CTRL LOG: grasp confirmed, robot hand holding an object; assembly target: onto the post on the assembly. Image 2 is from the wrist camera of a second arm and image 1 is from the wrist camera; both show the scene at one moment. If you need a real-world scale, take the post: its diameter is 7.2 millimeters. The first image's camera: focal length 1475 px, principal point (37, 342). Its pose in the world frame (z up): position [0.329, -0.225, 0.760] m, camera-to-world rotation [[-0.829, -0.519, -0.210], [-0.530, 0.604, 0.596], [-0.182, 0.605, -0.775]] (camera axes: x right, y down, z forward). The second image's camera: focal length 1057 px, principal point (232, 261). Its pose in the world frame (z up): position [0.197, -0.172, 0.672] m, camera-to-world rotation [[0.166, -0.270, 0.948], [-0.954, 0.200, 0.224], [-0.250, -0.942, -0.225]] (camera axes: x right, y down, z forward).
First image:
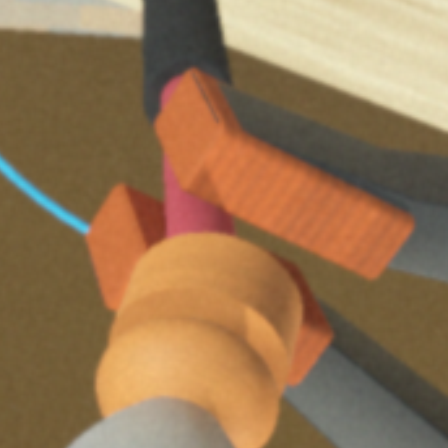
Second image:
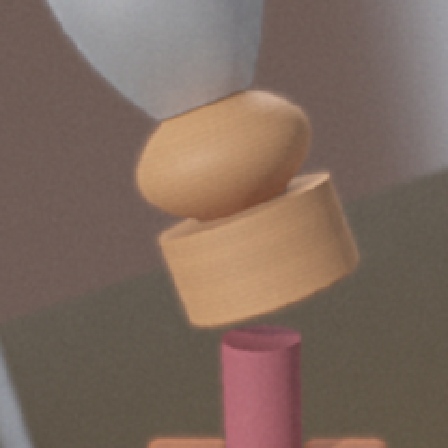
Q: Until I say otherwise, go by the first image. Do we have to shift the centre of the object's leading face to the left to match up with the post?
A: yes
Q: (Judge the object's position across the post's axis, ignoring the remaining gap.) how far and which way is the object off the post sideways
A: 0.8 mm right
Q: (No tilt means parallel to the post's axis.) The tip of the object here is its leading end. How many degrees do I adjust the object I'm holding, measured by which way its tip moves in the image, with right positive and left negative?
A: -14.6°
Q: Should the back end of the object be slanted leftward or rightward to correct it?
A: It should be slanted rightward.
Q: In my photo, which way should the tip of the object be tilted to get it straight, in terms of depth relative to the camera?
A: Away from the camera
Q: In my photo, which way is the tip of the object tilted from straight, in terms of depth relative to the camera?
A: Toward the camera
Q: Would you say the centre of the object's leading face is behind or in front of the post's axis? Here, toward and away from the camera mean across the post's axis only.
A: in front
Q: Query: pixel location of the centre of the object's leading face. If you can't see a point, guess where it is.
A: (215, 301)
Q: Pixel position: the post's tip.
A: (206, 293)
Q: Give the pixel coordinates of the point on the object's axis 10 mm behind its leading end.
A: (193, 372)
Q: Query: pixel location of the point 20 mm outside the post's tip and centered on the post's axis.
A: (215, 394)
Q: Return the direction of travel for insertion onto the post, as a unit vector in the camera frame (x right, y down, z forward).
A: [0.06, -0.46, 0.89]
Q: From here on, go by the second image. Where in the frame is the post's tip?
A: (260, 337)
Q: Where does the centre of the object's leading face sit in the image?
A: (275, 290)
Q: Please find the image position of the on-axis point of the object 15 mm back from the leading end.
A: (216, 135)
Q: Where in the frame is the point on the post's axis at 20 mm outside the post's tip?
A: (254, 120)
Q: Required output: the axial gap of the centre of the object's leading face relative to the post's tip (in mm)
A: 4.5
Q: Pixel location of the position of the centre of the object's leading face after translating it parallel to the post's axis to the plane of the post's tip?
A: (276, 337)
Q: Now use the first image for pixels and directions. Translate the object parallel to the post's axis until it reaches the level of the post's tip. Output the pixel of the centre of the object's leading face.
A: (213, 280)
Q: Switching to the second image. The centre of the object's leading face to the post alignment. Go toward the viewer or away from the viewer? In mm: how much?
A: 0.0 mm
